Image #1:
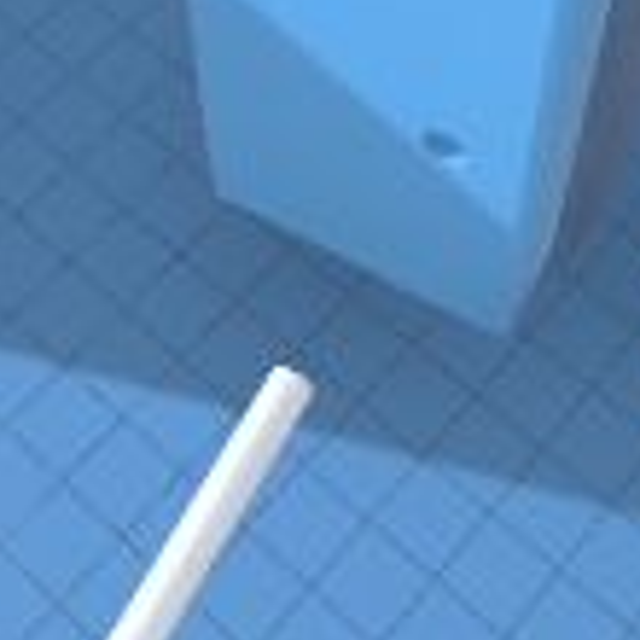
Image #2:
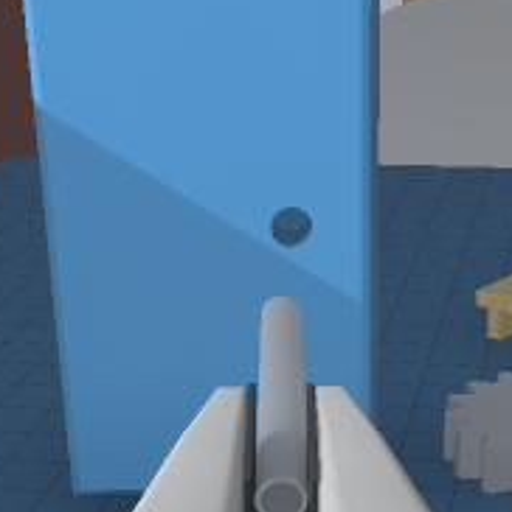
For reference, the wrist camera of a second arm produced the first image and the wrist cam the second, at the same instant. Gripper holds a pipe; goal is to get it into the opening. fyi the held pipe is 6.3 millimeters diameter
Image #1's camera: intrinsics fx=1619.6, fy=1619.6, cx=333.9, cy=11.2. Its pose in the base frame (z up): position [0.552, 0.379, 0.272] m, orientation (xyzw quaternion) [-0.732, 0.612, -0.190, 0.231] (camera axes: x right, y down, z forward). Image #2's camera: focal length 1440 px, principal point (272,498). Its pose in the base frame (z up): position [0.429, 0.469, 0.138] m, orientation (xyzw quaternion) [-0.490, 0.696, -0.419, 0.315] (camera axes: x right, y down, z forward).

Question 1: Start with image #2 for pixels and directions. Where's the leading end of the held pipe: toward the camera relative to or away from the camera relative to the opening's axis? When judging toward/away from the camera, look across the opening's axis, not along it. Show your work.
Image #2: tip at (281,315), opening at (291,227)
Image #1: tip at (293,380), opening at (444,148)
Let g be the gap along the axis, d the offset away from image #2's camera, and s the offset to the right in image #2
s ≈ -2.0 mm
In image #2 it looks 13.7 mm out along the axis: 0.28 g + 0.96 d + 0.01 s = 13.7
In image #1 it looks 37.7 mm out along the axis: 0.88 g + 0.46 d - 0.09 s = 37.7
Solving: g = 41.5 mm, d = 2.2 mm
Answer: away

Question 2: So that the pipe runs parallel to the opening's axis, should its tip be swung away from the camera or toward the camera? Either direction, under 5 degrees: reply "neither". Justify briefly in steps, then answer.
If it were straight, the pipe would be seen about 19° from end-on
It's seen about 19° from end-on
Its tail end leans 19 - 19 = 0°
Answer: neither
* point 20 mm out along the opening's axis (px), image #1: (380,255)
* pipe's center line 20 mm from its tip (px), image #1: (216,507)
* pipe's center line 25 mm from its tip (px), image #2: (281,373)
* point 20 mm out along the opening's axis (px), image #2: (292,260)
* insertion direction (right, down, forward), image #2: [0.00, -0.45, 0.89]
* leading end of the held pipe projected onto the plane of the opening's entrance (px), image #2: (280,240)
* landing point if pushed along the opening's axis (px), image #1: (431,150)
